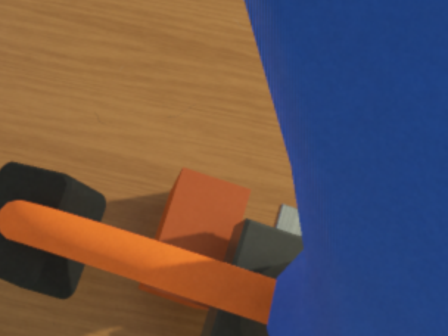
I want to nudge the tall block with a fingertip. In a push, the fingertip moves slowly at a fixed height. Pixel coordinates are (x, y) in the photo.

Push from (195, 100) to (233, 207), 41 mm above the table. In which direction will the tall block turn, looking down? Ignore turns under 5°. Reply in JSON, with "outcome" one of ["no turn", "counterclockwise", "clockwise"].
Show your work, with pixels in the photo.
In the photo, it goes mostly down.
The center of mass is at (189, 243).
The push's line passes right of the center of mass.
Pushing down, right of the center of mass, turns it clockwise.
Answer: {"outcome": "clockwise"}
